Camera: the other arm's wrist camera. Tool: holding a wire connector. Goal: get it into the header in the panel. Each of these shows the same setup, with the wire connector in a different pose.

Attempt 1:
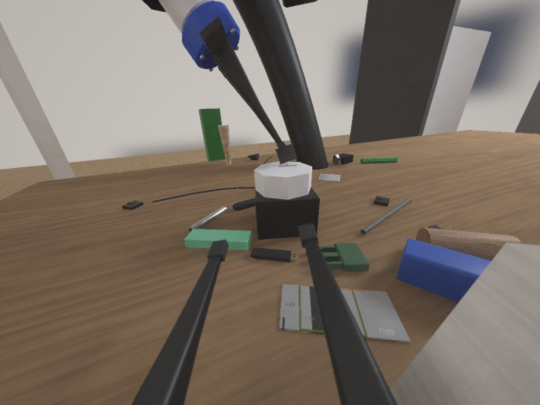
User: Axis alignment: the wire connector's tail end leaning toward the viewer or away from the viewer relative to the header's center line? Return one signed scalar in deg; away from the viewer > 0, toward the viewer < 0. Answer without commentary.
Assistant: 6
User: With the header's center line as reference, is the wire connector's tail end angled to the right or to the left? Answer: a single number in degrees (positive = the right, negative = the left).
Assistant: -17

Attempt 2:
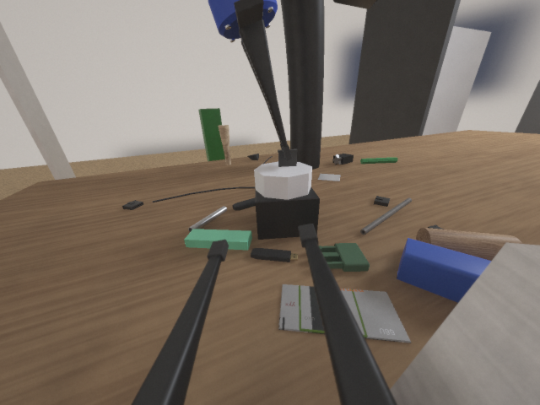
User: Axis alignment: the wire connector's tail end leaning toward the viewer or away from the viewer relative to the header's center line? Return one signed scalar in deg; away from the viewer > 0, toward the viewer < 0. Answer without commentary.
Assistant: 0
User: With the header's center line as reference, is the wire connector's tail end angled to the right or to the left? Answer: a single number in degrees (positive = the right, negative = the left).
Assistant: 0
